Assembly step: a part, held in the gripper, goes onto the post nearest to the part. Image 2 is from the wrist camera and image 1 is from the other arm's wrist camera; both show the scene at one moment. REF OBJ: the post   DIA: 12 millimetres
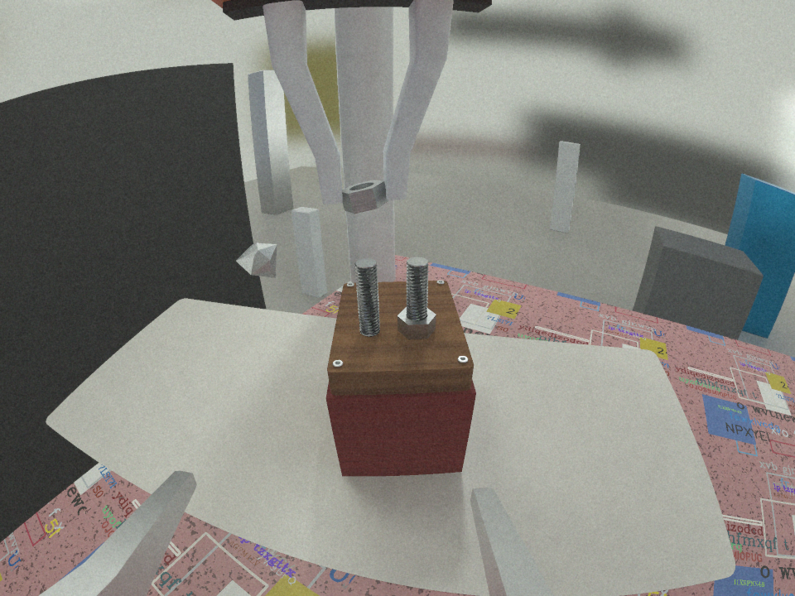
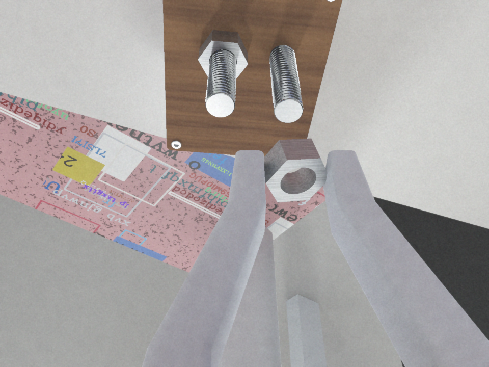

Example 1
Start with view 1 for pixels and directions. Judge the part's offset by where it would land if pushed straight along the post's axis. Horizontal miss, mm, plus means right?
1.9 mm

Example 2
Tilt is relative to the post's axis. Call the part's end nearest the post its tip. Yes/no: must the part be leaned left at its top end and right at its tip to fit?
no

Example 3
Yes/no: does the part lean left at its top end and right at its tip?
yes

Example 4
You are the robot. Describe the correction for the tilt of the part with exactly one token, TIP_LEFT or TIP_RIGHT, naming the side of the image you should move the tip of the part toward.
TIP_LEFT

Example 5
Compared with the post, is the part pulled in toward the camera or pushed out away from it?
Pulled in

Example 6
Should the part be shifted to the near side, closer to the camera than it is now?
No

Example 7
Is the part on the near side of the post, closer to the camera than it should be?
Yes
